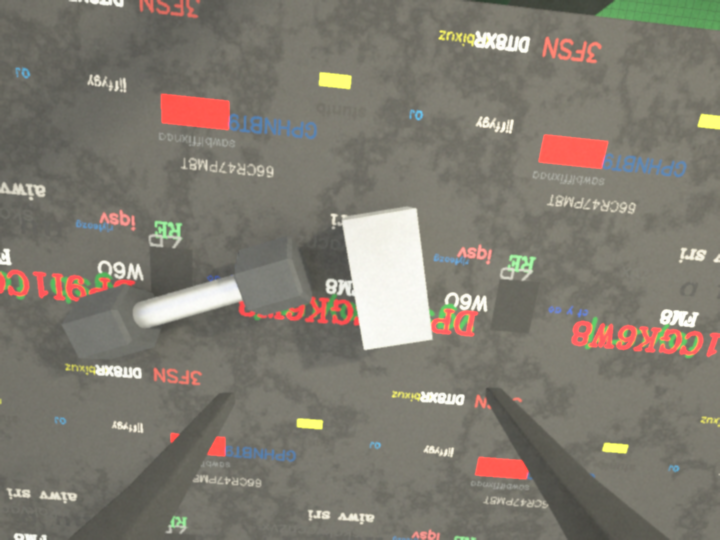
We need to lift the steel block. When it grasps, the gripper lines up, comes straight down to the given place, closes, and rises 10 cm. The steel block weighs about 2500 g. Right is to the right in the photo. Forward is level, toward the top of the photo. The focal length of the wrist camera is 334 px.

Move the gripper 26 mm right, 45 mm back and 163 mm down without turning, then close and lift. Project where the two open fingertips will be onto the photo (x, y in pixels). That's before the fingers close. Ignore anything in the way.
(332, 335) and (442, 333)

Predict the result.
It slips out of the fingers as they lift.
